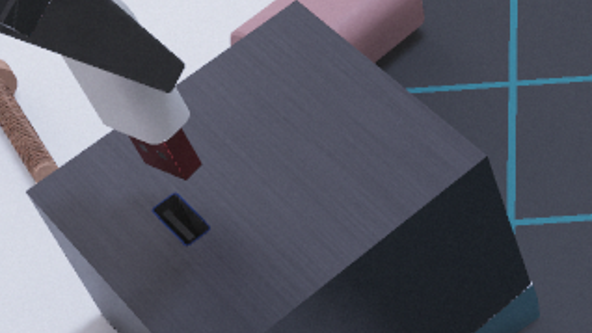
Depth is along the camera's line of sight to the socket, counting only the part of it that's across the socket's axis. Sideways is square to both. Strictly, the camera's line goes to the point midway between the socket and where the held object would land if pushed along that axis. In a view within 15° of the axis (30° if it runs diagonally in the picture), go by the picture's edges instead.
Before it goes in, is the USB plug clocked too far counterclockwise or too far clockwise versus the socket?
counterclockwise

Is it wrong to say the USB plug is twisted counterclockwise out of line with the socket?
No

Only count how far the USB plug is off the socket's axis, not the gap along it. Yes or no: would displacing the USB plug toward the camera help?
Yes

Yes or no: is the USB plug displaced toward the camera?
No

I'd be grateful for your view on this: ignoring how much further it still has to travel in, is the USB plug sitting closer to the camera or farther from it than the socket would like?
farther

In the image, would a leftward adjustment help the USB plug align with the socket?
Yes

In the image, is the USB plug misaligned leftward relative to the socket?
No

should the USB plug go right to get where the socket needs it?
no

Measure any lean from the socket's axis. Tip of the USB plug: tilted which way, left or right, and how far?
2° to the right

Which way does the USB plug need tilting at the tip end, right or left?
Left

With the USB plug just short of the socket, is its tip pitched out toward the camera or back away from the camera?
Out toward the camera

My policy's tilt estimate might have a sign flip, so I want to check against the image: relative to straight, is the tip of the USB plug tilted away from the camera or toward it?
The tip is tilted toward the camera.
